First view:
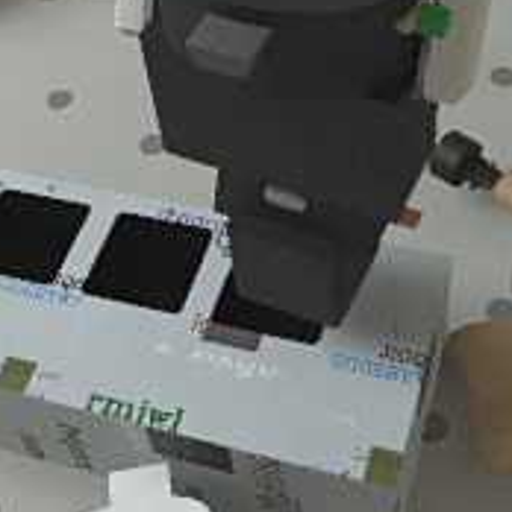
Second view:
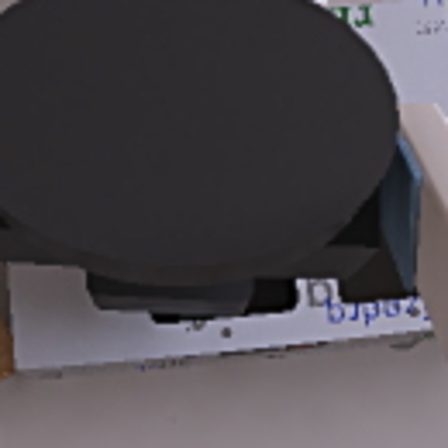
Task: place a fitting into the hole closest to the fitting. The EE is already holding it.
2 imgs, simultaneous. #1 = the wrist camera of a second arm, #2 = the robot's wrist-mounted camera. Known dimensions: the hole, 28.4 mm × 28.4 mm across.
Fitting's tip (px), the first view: (309, 271)
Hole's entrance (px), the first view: (279, 288)
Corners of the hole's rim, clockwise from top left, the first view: (243, 235), (347, 255), (318, 346), (208, 322)
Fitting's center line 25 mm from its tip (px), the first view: (303, 208)
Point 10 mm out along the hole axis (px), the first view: (276, 265)
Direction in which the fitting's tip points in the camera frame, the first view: [0.11, 0.64, 0.76]
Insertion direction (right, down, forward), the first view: [0.11, 0.64, 0.76]
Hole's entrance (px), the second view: (217, 245)
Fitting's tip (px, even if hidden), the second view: (172, 240)
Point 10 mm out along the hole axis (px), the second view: (219, 237)
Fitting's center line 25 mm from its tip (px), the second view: (172, 219)
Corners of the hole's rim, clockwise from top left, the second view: (136, 179), (283, 165), (299, 311), (150, 325)
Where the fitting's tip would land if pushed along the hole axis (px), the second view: (172, 248)
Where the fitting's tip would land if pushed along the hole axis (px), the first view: (311, 295)

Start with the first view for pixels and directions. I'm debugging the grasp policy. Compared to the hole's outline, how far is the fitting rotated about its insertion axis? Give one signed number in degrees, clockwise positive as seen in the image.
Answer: 8°

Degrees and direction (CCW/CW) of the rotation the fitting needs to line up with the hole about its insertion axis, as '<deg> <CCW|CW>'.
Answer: 8 CCW

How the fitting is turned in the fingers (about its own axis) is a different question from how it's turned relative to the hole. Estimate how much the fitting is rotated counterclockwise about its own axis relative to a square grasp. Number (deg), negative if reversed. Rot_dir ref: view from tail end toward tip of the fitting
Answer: -3

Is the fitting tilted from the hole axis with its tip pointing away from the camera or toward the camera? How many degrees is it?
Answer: 0 degrees

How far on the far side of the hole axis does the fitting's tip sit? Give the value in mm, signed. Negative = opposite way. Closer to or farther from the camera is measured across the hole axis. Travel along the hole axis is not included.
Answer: -3.2

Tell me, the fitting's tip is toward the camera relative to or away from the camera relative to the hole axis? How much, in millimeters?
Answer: 3.2 mm toward

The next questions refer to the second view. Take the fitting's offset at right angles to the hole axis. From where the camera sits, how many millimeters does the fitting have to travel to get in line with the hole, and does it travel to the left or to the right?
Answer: 8.5 mm, to the right
